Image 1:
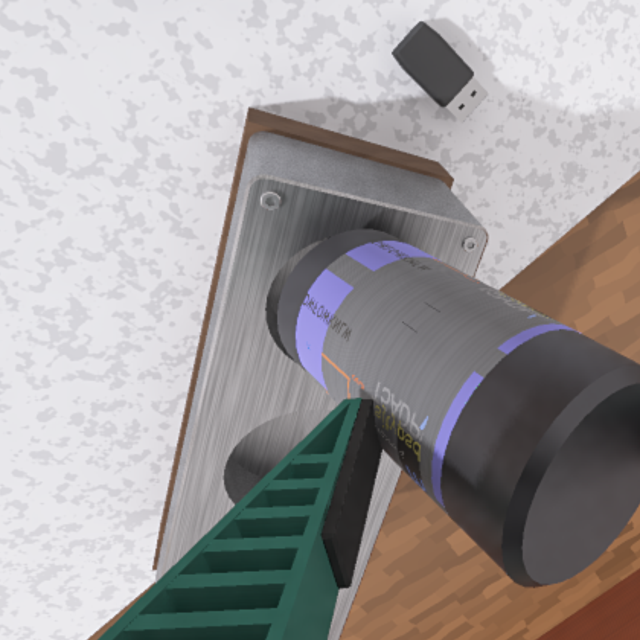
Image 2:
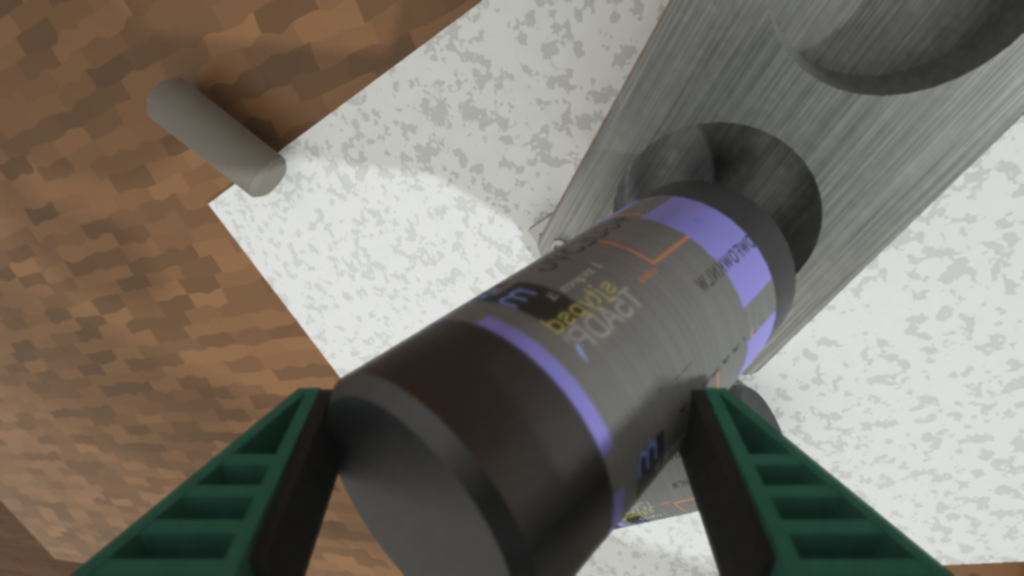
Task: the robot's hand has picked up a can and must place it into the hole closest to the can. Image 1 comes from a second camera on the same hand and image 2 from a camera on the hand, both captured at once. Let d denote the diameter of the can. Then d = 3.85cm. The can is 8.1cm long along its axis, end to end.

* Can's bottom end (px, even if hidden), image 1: (351, 301)
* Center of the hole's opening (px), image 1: (353, 308)
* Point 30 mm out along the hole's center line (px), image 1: (371, 372)
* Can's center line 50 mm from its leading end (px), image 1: (477, 392)
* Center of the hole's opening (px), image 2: (710, 221)
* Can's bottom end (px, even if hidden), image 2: (703, 265)
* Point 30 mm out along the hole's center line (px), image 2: (697, 289)
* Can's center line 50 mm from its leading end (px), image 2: (561, 387)
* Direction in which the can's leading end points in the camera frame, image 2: [0.66, -0.41, 0.63]
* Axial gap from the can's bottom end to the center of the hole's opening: 8 mm
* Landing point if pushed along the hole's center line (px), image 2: (707, 249)
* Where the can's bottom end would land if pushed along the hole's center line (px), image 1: (347, 286)
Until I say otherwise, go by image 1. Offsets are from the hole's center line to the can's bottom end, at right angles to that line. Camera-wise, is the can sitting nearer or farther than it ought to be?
nearer
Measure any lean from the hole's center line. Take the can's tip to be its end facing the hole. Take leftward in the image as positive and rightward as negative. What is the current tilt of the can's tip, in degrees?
21°
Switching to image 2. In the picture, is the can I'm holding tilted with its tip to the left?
No
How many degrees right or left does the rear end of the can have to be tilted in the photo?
21° right.
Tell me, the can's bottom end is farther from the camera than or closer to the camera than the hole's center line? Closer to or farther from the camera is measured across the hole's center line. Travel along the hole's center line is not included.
Farther
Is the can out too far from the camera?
Yes
